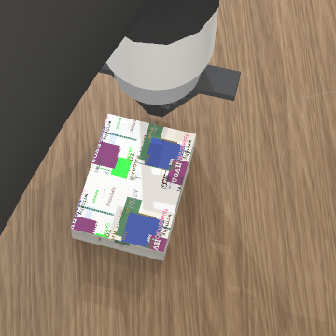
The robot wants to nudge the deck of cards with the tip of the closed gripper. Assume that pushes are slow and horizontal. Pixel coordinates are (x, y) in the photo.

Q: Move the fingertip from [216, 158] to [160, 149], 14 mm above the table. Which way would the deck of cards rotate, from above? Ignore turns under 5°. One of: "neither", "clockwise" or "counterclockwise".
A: counterclockwise

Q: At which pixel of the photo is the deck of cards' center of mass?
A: [135, 185]

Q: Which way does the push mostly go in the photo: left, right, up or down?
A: left
